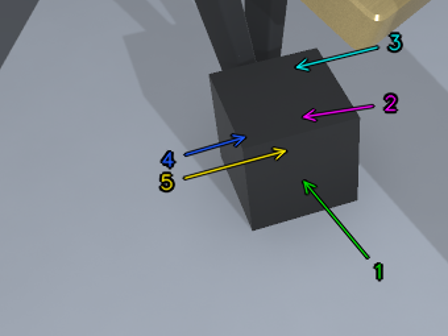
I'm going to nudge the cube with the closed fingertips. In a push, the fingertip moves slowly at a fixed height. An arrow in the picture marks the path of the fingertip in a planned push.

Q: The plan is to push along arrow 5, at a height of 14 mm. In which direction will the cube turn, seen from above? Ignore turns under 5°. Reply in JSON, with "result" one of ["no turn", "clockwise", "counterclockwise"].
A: {"result": "clockwise"}
